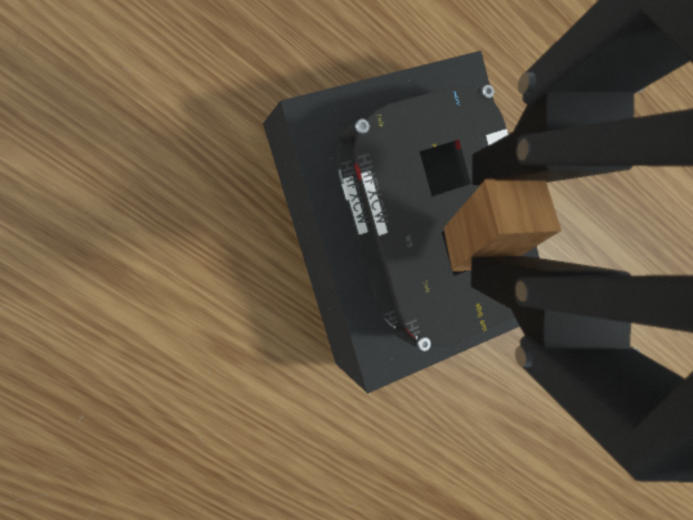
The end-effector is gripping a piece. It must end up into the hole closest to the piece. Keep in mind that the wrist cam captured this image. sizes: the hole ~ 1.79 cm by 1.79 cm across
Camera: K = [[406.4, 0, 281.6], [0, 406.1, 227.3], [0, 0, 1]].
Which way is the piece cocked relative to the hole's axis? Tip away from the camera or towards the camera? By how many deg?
18 degrees away

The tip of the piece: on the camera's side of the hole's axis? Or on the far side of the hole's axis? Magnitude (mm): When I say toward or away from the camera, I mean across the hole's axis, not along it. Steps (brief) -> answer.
Tip at (471, 247), hole at (466, 247)
Gap along the axis ≈ 13.4 mm
Pushed straight in, it lands at (447, 245)
Its miss has a component of 19.8 px towards the camera
Scale that way ≈ 2.27 px/mm
Offset = 19.8 / 2.27 = 8.7 mm
=> 8.7 mm to the camera's side

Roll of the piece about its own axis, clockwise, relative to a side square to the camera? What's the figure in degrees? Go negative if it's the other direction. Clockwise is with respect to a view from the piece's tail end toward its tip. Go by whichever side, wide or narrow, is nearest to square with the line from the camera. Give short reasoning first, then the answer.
Across its tip, its midline runs from (466, 226) to (476, 270)
Square to the camera, that would run from (453, 231) to (488, 265)
So it's rolled about 36° clockwise
=> 36

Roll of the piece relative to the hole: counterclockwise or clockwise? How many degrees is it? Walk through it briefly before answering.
Across its tip, its midline runs from (466, 226) to (476, 270)
Matched to the hole, that would run from (459, 227) to (482, 268)
So it's rolled about 17° clockwise
=> 17 degrees clockwise

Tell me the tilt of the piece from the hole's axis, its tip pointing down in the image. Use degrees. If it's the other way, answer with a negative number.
21

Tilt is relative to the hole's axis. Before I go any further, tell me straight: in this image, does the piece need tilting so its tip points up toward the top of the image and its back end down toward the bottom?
Yes

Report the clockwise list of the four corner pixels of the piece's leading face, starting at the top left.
(443, 227), (489, 225), (499, 268), (452, 271)

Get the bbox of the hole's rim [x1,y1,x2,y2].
[441, 218, 491, 276]

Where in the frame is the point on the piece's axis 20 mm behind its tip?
(496, 226)

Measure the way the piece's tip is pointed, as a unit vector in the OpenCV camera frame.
[0.05, 0.37, 0.93]

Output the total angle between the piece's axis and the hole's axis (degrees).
27
